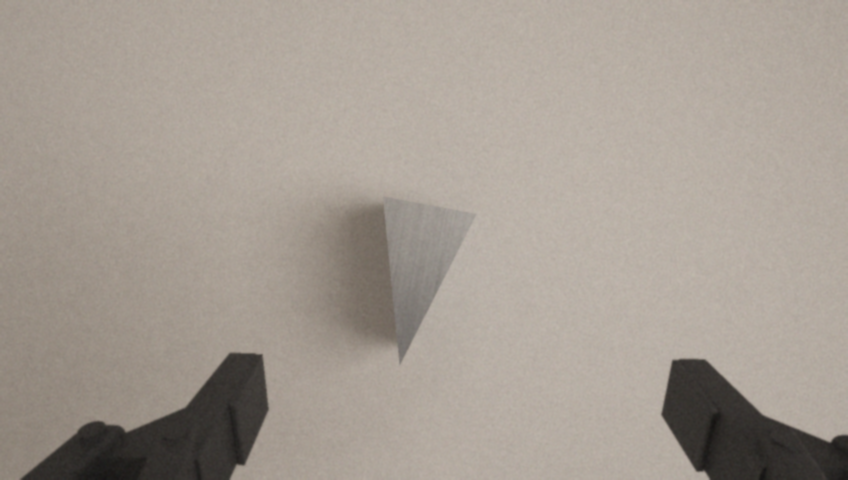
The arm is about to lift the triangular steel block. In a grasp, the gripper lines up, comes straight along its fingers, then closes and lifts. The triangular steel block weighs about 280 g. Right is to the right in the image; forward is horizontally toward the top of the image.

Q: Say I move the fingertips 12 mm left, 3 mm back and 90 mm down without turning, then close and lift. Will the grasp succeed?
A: Yes.

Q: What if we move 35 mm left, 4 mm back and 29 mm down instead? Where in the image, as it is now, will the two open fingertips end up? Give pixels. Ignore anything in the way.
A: [177, 368] and [503, 373]

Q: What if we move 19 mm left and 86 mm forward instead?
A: [186, 21] and [588, 26]
